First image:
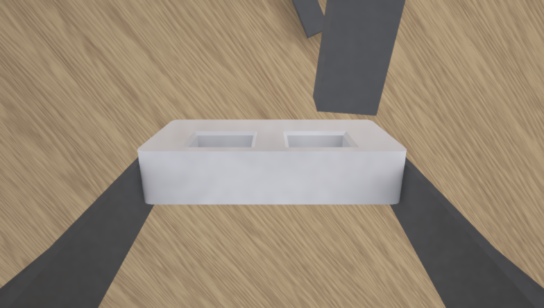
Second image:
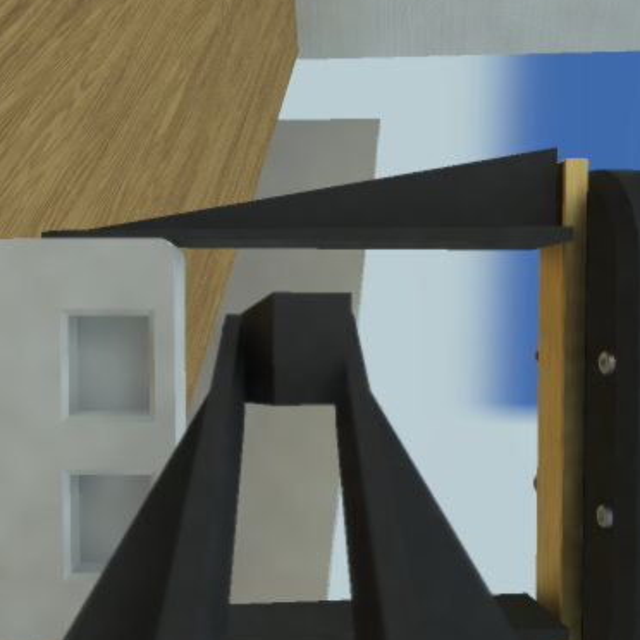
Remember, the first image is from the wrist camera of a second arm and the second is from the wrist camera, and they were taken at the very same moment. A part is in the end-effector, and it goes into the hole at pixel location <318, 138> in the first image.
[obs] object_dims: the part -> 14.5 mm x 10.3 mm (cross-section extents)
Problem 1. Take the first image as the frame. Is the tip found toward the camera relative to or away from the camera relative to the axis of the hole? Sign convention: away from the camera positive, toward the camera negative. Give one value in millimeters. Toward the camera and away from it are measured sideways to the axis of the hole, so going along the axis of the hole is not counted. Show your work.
The first image: tip at (342, 105), hole at (318, 138)
The second image: tip at (248, 363), hole at (107, 365)
Let g be the gap along the axis, d the offset away from the first image's camera, and s the offset to the right in the first image
s ≈ 6.8 mm
In the first image it looks 8.6 mm out along the axis: 0.96 g + 0.28 d - 0.01 s = 8.6
In the second image it looks -26.5 mm out along the axis: 0.21 g + 0.9 d - 0.39 s = -26.5
Solving: g = 18.0 mm, d = -30.7 mm
Answer: -30.7

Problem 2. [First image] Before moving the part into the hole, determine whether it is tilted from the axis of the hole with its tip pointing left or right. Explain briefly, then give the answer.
Tip at (342, 105)
20 mm back along its center line: (359, 22)
If it were straight, that would be at (348, 21)
The difference has a component of 9.5 px right
At about 4.45 px/mm, that's 9.5 / 4.45 = 2.1 mm
Its tail end leans asin(2.1 / 20) = 6° that way, so its tip points left
Answer: Left

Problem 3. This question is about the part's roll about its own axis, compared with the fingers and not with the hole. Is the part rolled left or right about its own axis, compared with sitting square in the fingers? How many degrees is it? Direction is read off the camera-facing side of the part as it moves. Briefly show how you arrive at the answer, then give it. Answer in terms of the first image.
Across its tip, its midline runs from (314, 103) to (371, 107)
Square in the fingers, that would run from (314, 103) to (371, 107)
So it's rolled about 0°
Answer: 0 degrees

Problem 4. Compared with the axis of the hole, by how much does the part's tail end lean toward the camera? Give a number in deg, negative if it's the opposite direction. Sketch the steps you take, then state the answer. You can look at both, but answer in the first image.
If it were straight, the part would be seen about 79° from end-on
It's seen about 70° from end-on
Its tail end leans 79 - 70 = 9° toward the camera, so its tip points away from the camera
Answer: 9

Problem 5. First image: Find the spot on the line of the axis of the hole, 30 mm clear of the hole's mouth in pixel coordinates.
(322, 52)

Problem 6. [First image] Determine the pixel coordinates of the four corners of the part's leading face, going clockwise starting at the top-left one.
(312, 96), (366, 100), (376, 115), (316, 111)

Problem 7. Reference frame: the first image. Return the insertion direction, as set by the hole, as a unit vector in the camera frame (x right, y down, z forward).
[0.00, 0.94, 0.33]

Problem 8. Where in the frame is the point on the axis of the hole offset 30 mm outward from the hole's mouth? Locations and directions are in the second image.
(73, 373)

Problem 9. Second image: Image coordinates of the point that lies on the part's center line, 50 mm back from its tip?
(297, 352)

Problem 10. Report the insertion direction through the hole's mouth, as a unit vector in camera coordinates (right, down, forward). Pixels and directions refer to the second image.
[0.02, -0.04, 1.00]

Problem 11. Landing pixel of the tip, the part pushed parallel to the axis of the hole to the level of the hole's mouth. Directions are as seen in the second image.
(252, 359)

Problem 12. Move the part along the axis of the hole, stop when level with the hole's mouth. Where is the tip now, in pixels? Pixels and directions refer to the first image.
(338, 171)
